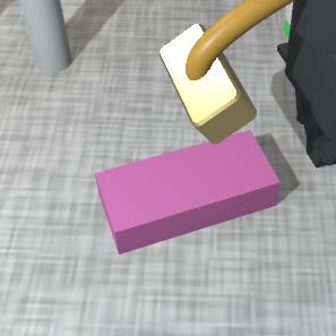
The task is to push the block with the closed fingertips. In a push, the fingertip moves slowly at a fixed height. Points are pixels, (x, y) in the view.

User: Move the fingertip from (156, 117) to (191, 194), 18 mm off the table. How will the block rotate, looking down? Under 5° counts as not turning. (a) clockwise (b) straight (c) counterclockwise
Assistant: b
